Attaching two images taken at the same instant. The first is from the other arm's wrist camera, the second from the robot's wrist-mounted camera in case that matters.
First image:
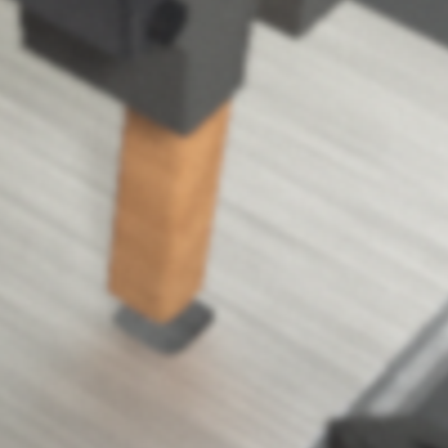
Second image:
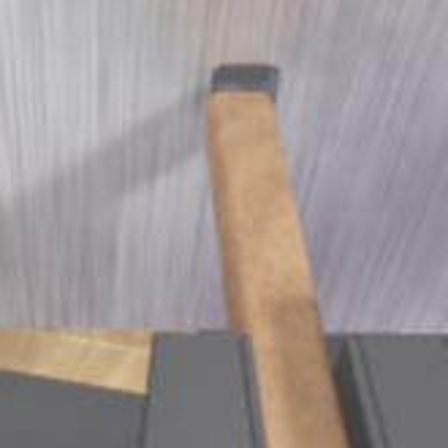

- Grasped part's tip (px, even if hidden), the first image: (154, 288)
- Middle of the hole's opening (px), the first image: (164, 317)
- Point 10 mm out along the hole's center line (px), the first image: (171, 262)
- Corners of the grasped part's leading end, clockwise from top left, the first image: (106, 291), (147, 253), (202, 286), (161, 324)
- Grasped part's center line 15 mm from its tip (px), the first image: (165, 203)
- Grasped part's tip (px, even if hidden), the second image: (236, 112)
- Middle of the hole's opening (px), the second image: (244, 89)
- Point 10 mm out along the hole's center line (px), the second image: (253, 138)
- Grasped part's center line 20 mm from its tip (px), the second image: (254, 220)
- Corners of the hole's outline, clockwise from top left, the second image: (213, 63), (283, 64), (273, 113), (206, 112)
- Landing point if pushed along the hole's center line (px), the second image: (234, 101)
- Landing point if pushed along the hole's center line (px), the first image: (153, 301)
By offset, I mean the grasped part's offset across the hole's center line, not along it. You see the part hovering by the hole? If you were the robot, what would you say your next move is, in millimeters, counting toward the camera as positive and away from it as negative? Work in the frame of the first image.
+2.5 mm
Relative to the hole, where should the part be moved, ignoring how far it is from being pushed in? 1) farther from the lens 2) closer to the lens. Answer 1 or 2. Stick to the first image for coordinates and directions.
2
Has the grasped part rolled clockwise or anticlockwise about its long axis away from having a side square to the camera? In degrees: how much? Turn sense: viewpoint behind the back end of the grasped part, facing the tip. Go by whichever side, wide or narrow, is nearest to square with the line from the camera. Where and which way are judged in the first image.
31° clockwise
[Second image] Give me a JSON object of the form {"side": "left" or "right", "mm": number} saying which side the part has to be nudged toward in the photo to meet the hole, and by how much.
{"side": "right", "mm": 1.9}
